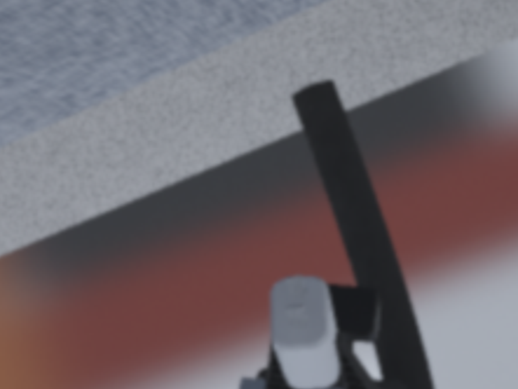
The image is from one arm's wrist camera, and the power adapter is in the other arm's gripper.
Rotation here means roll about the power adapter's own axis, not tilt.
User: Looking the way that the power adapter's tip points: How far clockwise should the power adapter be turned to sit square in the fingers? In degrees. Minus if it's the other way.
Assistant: -11
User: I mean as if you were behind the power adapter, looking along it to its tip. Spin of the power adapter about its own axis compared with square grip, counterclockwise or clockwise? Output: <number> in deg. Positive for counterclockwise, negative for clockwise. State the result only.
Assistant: -11
